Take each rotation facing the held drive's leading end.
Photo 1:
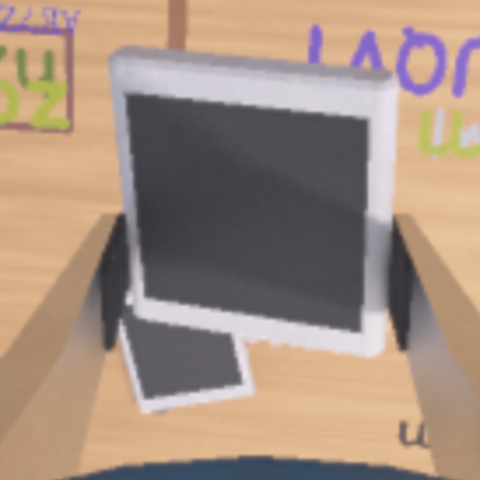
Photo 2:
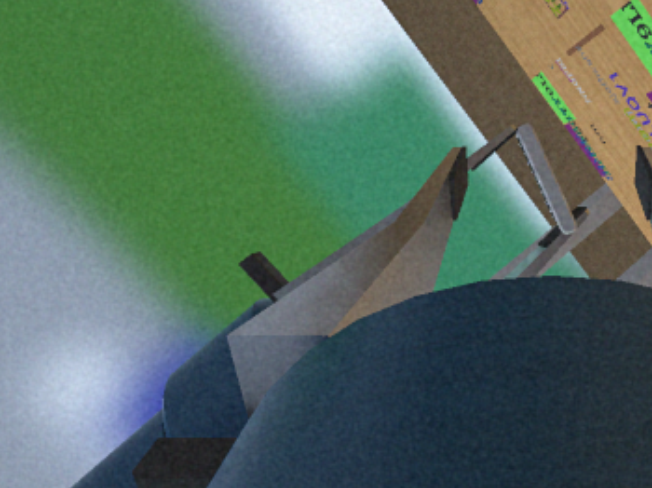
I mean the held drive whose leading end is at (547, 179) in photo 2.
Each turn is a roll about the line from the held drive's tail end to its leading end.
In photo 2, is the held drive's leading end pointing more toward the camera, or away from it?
Toward
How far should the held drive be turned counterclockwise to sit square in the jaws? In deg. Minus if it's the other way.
17
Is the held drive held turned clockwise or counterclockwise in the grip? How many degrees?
Clockwise, 17°
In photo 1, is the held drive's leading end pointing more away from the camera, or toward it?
Toward
